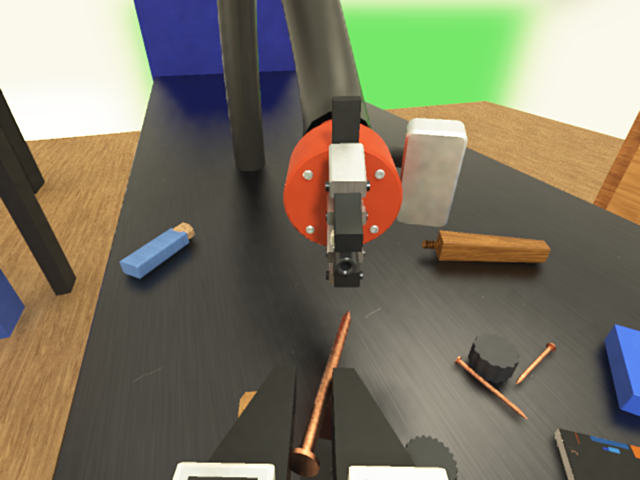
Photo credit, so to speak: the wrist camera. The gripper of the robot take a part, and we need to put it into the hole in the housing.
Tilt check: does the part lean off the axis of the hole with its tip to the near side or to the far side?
far side
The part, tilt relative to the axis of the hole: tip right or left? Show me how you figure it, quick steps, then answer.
Tip at (348,311)
50 mm back along its center line: (308,442)
If it were straight, that would be at (362,471)
The difference has a component of 49.9 px left
At about 4.54 px/mm, that's 49.9 / 4.54 = 11.0 mm
Its rear end leans asin(11.0 / 50) = 13° that way, so its tip points right
Answer: right
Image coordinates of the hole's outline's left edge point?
(340,267)
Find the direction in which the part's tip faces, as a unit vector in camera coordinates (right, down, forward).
[0.25, -0.38, 0.89]
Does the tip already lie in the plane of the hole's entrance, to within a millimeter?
no
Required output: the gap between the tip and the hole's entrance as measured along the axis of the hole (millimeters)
25.3 mm
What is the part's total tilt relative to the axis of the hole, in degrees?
17 degrees
